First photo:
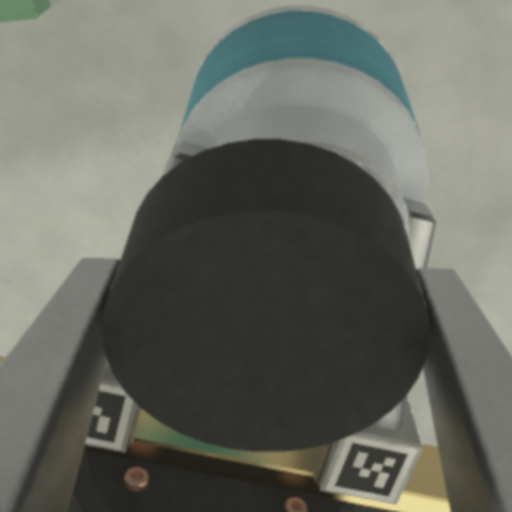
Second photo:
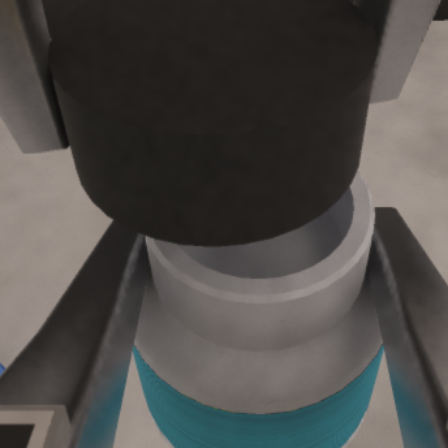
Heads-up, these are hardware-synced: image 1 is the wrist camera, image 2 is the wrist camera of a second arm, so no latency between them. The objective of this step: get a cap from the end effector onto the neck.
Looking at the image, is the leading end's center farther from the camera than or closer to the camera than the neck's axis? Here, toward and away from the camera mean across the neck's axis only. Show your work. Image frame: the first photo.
The first photo: leading end at [268, 260], neck at [299, 238]
The second photo: leading end at [220, 135], neck at [258, 197]
Let g be the gap along the axis, d the offset away from the first photo's camera, and s the offset to the right in the first photo
s ≈ -5.3 mm
In the first photo it looks 3.4 mm out along the axis: 0.6 g + 0.8 d + 0.03 s = 3.4
In the second photo it looks 9.8 mm out along the axis: 0.68 g - 0.7 d + 0.2 s = 9.8
Solving: g = 11.6 mm, d = -4.2 mm
Answer: closer
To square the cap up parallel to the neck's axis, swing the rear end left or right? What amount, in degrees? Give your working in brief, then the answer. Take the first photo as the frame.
Leading end at [268, 260]
10 mm back along its center line: [267, 302]
If it were straight, that would be at [266, 302]
The difference has a component of 0.6 px right
At about 6.7 px/mm, that's 0.6 / 6.7 = 0.1 mm
Its rear end leans asin(0.1 / 10) = 1° that way, so its leading end points left
Answer: 1° left
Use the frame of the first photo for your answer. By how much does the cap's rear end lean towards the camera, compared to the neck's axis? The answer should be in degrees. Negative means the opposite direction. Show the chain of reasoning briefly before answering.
If it were straight, the cap would be seen about 39° from end-on
It's seen about 38° from end-on
Its rear end leans 39 - 38 = 1° closer to the camera, so its leading end points farther from the camera
Answer: 1
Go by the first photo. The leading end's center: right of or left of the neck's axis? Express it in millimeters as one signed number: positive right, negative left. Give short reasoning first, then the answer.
Leading end at [268, 260], neck at [299, 238]
Gap along the axis ≈ 11.5 mm
Pushed straight on, it lands at [270, 218]
Its miss has a component of 29.7 px left
Scale that way ≈ 5.62 px/mm
Offset = 29.7 / 5.62 = 5.3 mm
Answer: -5.3
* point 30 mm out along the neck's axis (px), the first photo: [302, 366]
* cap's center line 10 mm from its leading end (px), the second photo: [217, 84]
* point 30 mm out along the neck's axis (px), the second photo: [259, 46]
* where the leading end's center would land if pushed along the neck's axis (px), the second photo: [222, 186]
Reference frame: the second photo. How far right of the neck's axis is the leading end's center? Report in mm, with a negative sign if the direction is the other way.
-6.1
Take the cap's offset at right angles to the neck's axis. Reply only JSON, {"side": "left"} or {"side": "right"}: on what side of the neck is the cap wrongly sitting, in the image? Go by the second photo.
{"side": "left"}
